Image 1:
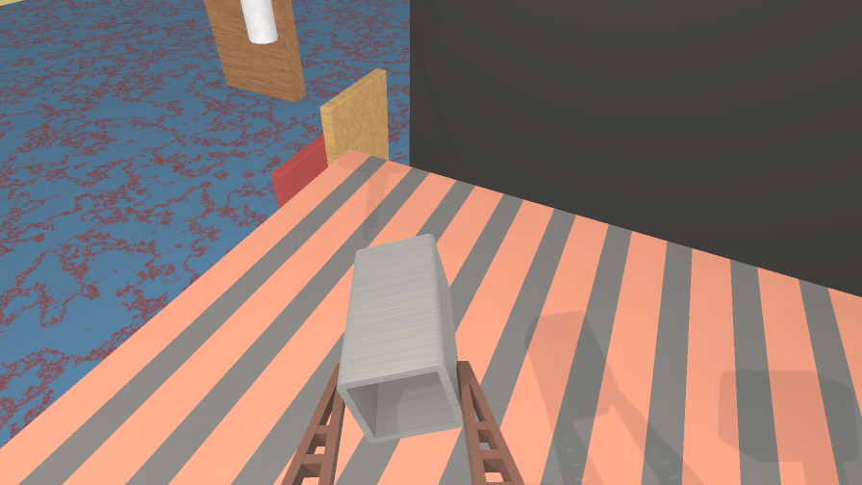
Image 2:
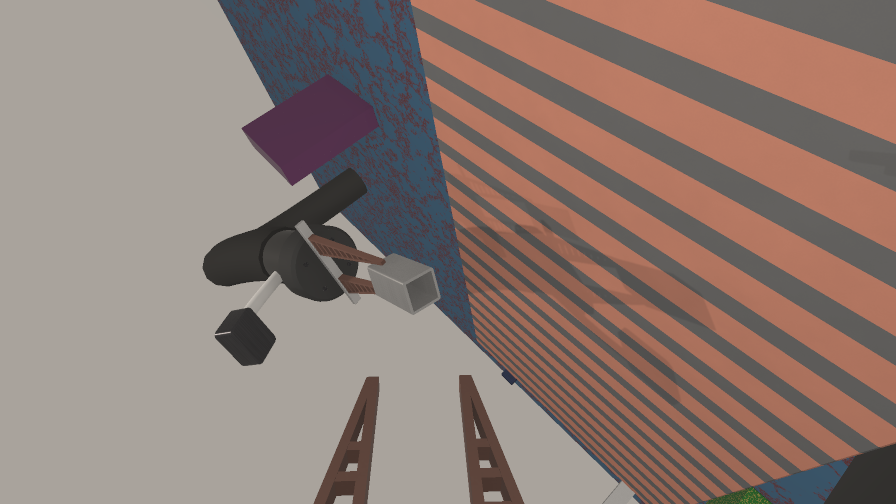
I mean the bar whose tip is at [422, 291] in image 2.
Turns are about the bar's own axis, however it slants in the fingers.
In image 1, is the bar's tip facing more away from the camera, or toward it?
away
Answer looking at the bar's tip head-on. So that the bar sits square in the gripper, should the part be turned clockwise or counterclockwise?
counterclockwise
